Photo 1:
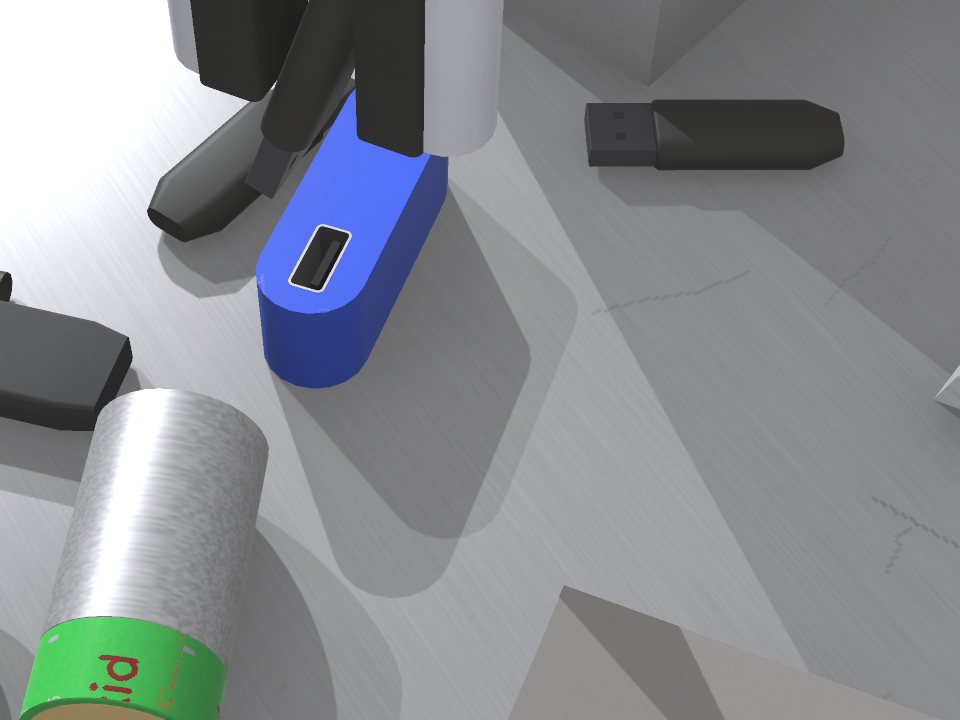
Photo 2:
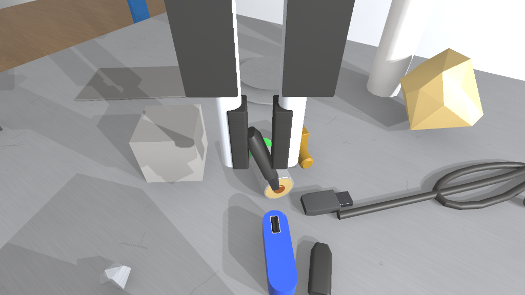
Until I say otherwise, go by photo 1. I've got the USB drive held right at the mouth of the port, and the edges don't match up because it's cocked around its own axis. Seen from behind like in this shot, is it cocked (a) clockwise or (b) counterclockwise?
a
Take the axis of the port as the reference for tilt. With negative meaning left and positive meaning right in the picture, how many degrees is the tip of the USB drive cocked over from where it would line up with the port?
-17°
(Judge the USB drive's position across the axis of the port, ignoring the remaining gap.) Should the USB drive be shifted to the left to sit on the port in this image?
No
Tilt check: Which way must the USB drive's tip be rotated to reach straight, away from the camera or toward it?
The tip must be rotated 9° toward the camera.
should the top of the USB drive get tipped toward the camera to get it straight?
no
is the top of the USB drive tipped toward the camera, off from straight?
yes
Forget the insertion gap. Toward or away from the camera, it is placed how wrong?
Too much toward the camera
